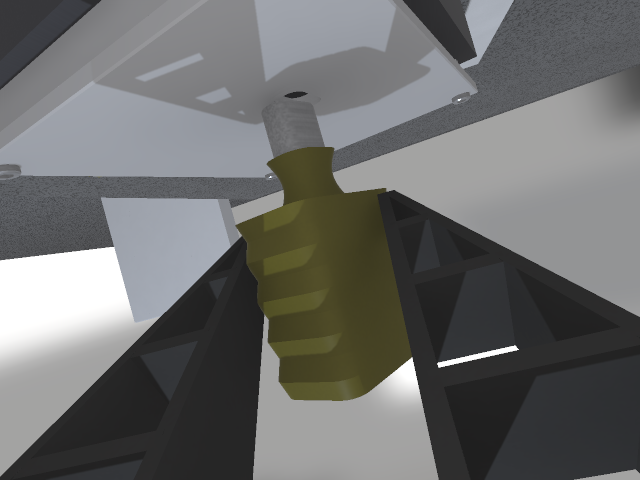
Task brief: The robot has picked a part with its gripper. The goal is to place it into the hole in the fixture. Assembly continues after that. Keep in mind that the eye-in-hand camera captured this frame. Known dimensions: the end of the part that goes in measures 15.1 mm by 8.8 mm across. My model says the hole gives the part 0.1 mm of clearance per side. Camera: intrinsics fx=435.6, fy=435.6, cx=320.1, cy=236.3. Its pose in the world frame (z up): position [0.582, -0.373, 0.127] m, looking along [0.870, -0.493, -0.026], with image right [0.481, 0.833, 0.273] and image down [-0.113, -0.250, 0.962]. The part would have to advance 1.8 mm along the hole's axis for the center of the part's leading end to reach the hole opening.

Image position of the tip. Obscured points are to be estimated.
(287, 107)
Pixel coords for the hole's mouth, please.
(297, 101)
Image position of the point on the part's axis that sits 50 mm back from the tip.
(340, 293)
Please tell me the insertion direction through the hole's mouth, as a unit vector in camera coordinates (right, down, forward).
[-0.27, -0.96, 0.03]
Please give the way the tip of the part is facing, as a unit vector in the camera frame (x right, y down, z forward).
[-0.27, -0.96, 0.03]
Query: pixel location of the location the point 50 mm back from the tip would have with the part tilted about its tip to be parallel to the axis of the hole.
(340, 293)
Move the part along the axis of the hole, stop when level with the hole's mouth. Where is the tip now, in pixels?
(285, 101)
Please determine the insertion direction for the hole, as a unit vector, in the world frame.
[0.00, 0.00, -1.00]
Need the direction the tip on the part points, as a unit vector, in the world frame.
[0.00, 0.00, -1.00]
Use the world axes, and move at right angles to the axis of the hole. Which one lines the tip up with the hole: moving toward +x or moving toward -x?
+x
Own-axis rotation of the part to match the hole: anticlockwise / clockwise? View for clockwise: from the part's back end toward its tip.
Clockwise
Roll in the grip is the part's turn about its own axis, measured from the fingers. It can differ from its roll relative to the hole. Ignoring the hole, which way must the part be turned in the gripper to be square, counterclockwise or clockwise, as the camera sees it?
It must be turned clockwise in the gripper.
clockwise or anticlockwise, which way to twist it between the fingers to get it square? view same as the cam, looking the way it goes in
clockwise
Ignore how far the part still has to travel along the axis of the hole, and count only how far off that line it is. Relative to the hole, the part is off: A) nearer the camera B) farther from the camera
A
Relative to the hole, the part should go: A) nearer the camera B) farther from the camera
B
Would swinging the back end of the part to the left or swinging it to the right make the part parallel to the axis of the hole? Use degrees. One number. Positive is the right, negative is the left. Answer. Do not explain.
0
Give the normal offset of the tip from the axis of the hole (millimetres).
4 mm
